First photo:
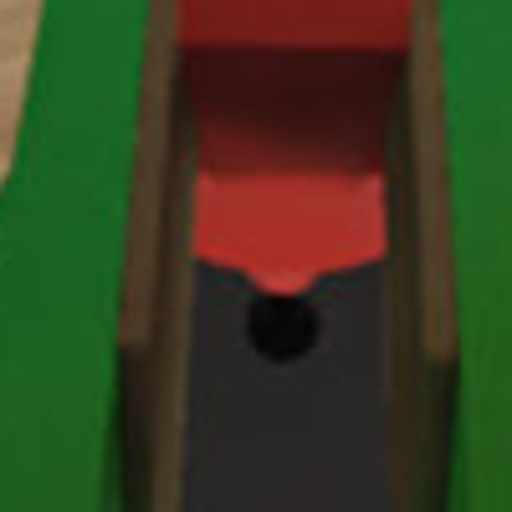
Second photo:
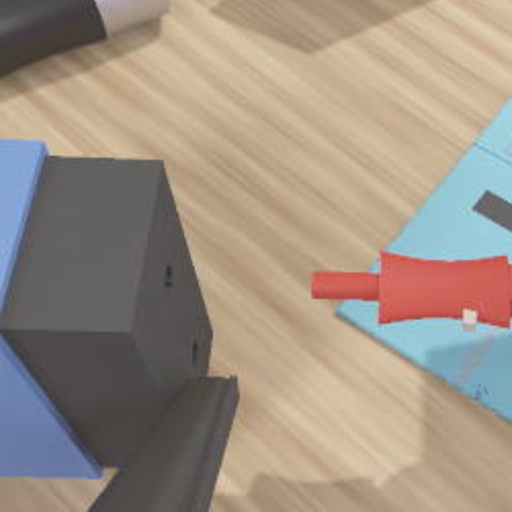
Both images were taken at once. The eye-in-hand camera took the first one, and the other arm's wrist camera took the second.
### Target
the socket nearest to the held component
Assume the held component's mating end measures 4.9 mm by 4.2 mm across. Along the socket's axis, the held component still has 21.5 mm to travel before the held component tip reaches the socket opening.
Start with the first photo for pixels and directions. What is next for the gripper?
It's lined up and straight, so push it straight in.

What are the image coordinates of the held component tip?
(282, 254)

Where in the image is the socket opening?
(282, 324)

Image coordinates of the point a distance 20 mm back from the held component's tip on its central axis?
(286, 172)

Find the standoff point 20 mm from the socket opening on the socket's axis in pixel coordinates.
(282, 261)

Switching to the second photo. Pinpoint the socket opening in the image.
(168, 280)

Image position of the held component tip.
(312, 284)

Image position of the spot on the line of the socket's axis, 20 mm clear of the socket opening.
(302, 284)

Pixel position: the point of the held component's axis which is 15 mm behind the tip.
(411, 288)

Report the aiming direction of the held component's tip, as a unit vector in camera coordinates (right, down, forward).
[-1.00, -0.03, -0.04]

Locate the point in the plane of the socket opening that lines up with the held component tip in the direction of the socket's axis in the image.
(168, 280)

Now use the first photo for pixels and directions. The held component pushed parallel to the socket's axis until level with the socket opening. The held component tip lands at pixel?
(282, 322)
